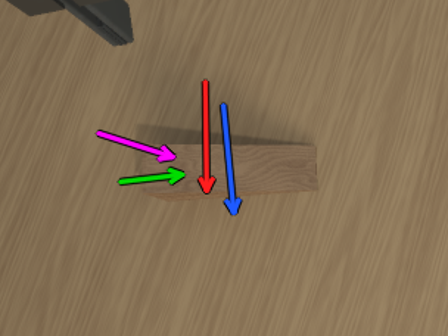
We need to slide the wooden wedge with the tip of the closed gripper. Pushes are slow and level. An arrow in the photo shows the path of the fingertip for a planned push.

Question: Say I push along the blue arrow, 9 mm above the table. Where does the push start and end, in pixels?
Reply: From [223, 105] to [233, 212]

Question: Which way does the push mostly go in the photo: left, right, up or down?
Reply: down

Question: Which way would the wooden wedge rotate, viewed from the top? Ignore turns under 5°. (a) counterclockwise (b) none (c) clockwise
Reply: c
